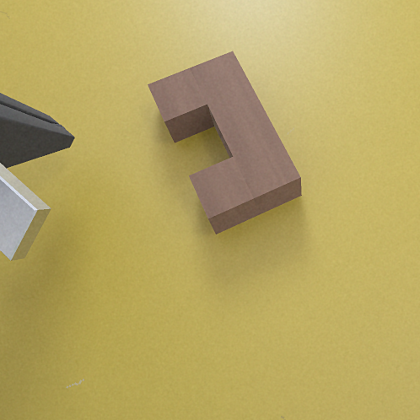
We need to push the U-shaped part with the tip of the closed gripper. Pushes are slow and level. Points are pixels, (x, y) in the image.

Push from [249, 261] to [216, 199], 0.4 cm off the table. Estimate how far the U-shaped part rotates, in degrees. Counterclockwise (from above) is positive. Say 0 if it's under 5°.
-15
